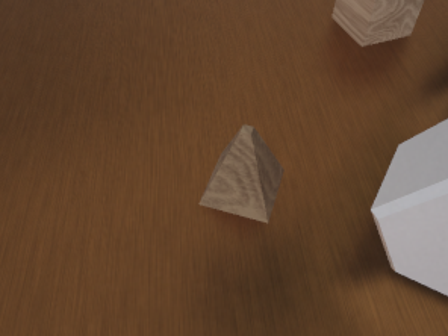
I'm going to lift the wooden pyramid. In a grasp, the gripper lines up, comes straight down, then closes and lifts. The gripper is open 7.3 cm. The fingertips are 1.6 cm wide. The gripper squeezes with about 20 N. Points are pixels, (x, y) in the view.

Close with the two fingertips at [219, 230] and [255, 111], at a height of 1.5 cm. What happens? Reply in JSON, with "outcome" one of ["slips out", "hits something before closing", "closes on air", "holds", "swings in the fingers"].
{"outcome": "holds"}
